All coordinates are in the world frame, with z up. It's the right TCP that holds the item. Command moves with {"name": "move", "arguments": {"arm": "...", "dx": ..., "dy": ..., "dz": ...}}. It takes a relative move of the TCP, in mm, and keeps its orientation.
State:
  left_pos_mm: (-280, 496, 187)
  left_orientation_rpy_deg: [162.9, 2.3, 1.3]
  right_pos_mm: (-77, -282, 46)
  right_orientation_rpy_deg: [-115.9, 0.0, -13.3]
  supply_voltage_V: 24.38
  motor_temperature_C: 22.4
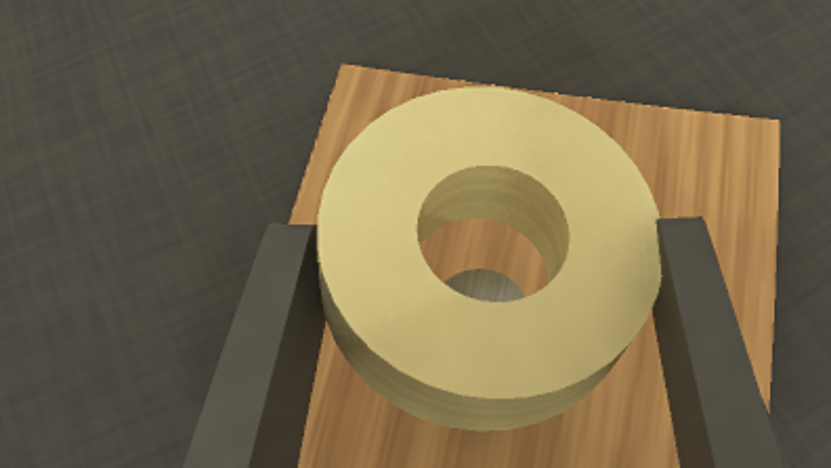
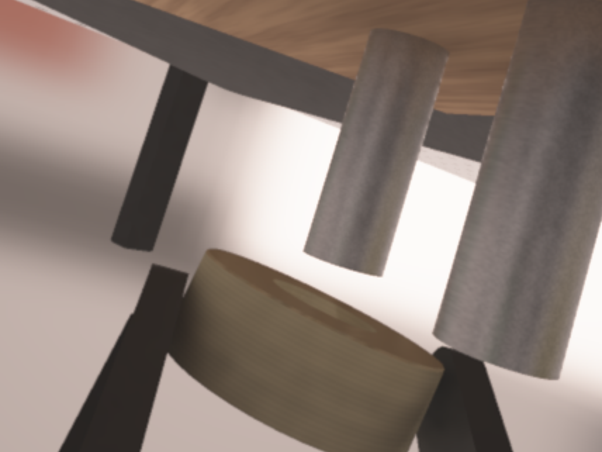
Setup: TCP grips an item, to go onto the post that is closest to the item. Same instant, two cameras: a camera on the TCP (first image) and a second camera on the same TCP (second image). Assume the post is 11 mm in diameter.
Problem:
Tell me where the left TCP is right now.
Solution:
(-280, 496, 187)
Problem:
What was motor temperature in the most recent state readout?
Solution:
22.4 C
